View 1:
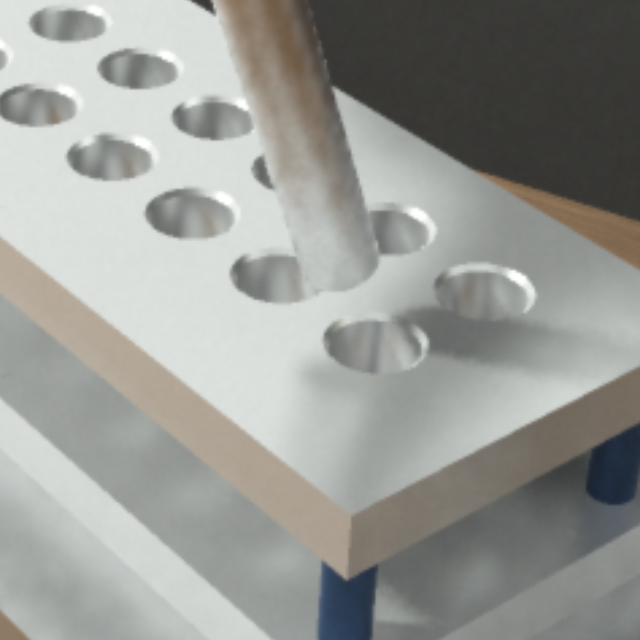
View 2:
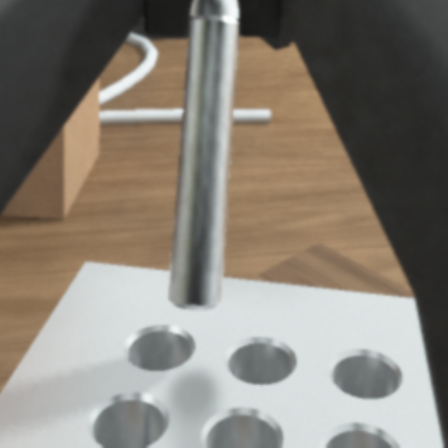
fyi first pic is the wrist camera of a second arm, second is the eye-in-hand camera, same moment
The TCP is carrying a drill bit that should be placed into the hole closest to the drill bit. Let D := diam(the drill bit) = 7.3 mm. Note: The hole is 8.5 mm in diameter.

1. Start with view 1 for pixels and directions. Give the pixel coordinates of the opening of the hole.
(375, 342)
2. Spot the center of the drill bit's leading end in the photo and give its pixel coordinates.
(342, 267)
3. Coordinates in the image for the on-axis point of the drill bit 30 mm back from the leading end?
(266, 21)
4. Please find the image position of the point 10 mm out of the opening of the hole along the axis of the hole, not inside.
(382, 250)
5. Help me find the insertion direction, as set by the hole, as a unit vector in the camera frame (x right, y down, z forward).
[0.00, 0.80, 0.59]
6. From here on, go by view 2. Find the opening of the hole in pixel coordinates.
(159, 347)
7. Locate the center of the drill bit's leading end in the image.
(194, 305)
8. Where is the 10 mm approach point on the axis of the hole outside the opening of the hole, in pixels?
(160, 275)
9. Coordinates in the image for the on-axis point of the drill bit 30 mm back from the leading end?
(210, 73)
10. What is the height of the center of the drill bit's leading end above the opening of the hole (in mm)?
6 mm
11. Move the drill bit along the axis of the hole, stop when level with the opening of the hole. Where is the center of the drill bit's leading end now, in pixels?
(193, 348)
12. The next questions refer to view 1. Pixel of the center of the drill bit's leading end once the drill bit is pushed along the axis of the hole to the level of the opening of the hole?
(338, 321)
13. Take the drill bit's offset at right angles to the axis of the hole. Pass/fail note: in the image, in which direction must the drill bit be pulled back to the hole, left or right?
Right
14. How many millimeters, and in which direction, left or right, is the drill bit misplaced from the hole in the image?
4 mm, left
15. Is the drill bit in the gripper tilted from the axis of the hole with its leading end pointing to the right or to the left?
Right
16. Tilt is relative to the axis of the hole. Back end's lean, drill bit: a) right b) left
b
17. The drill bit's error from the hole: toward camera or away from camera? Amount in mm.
Away from camera, 3 mm.
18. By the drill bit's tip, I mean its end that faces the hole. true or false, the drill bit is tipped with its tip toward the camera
false
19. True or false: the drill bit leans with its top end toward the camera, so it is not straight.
True
